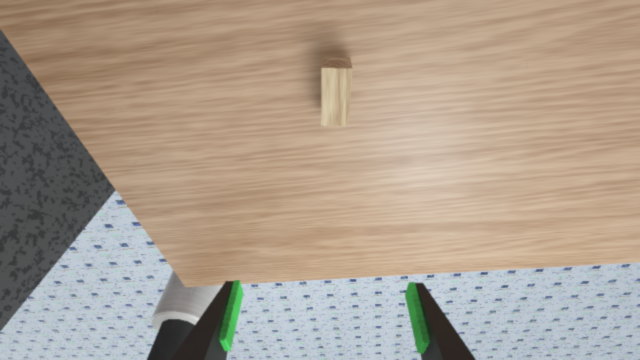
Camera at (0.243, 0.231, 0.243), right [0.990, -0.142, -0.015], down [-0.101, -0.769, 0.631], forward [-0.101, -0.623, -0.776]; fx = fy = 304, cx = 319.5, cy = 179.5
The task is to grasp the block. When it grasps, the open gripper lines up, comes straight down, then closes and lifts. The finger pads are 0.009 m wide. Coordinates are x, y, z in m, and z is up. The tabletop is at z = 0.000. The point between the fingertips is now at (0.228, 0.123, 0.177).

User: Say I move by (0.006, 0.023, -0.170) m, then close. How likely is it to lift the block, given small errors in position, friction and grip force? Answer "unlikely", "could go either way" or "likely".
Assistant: likely

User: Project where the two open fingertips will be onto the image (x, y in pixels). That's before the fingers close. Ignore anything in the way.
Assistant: (287, 74) and (370, 74)
